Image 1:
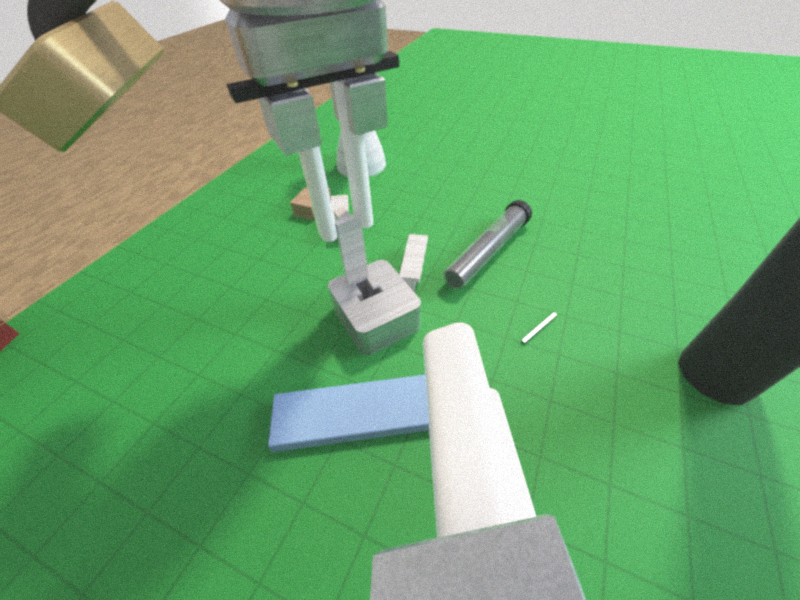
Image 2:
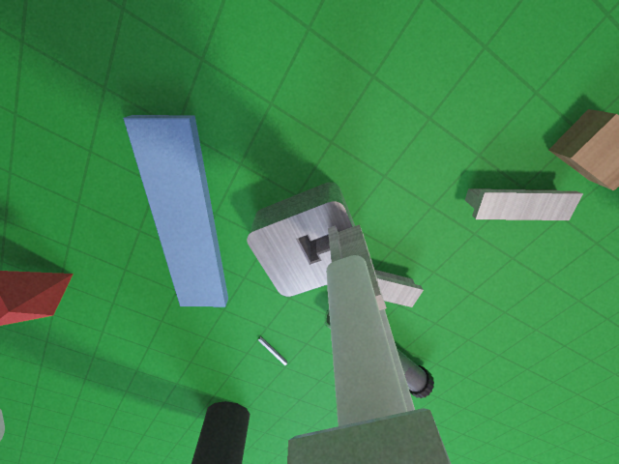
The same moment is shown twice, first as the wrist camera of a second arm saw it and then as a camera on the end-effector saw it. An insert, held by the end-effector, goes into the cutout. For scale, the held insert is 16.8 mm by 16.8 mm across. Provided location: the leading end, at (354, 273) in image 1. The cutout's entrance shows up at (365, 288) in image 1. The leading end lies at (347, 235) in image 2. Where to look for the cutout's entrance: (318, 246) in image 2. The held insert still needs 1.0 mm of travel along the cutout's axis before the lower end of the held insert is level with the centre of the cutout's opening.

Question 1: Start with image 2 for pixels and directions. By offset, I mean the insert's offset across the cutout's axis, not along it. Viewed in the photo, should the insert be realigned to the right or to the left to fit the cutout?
Left

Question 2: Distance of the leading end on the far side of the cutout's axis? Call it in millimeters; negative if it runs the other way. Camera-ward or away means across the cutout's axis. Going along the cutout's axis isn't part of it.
-5.6

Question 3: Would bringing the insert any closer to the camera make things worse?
Yes
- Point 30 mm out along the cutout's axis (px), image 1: (361, 258)
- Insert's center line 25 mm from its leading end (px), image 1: (349, 249)
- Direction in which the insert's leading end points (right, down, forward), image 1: [0.03, 0.67, 0.75]
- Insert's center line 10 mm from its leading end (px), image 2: (349, 245)
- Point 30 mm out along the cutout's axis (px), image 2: (320, 280)
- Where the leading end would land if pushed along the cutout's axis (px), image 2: (347, 234)
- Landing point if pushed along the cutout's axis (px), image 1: (354, 274)

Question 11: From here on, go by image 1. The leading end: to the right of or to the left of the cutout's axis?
Left

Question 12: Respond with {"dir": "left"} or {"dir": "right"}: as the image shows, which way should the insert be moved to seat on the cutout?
{"dir": "right"}
